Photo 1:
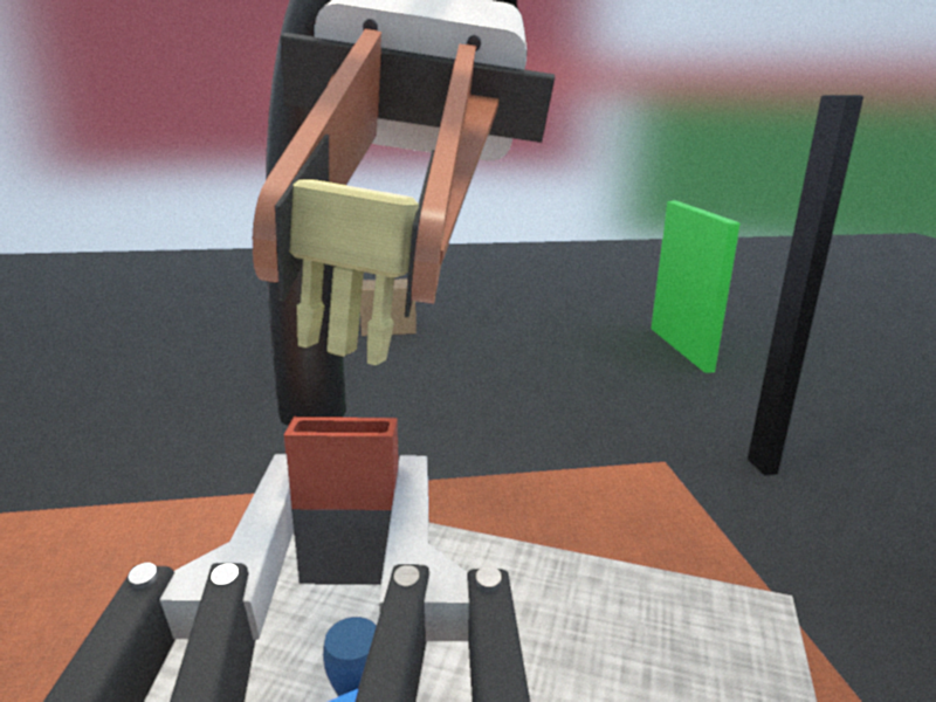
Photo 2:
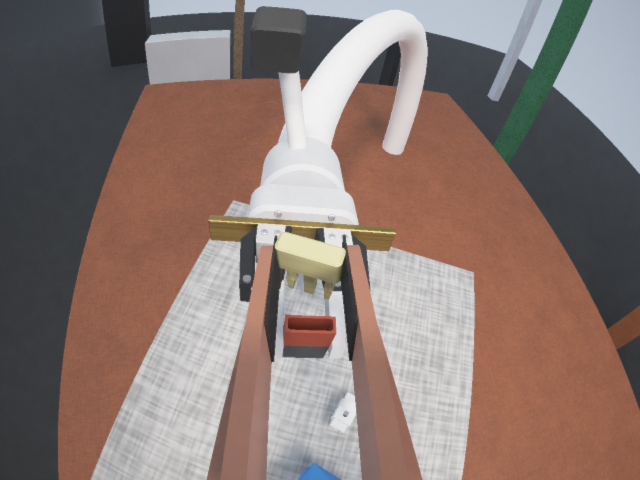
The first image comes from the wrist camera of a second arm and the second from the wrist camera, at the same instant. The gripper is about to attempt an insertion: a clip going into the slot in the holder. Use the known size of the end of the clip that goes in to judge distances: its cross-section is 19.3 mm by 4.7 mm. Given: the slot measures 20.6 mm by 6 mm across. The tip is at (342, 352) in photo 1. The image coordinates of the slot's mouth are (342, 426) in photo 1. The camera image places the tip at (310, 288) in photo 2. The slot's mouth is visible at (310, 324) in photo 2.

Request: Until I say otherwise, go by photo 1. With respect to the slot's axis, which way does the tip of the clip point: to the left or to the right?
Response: left

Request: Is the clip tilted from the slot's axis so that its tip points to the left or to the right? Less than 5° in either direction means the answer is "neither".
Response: left
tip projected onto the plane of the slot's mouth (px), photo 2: (305, 309)
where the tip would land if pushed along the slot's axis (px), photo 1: (347, 442)
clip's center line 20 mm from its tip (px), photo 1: (350, 252)

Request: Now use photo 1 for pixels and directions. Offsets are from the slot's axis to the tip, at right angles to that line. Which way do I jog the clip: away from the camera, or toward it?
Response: away
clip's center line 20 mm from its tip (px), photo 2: (310, 264)
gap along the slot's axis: 20.1 mm
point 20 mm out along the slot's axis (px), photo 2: (316, 305)

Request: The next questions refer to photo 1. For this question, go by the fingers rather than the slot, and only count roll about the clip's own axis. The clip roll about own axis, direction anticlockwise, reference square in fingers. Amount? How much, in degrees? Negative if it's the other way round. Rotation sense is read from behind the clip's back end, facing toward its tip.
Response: -19.3
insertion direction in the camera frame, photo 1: [-0.01, 0.94, 0.34]
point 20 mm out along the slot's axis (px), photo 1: (336, 340)
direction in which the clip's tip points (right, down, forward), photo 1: [-0.14, 0.95, 0.29]

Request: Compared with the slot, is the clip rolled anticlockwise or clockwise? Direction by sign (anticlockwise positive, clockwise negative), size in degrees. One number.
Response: -19.3

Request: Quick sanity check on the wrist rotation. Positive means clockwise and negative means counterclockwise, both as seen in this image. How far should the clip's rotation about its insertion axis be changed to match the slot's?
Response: -19.3°

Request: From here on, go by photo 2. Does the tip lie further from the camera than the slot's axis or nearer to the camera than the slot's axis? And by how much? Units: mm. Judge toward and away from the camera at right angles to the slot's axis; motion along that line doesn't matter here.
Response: further, 6.3 mm

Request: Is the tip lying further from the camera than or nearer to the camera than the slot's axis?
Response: further
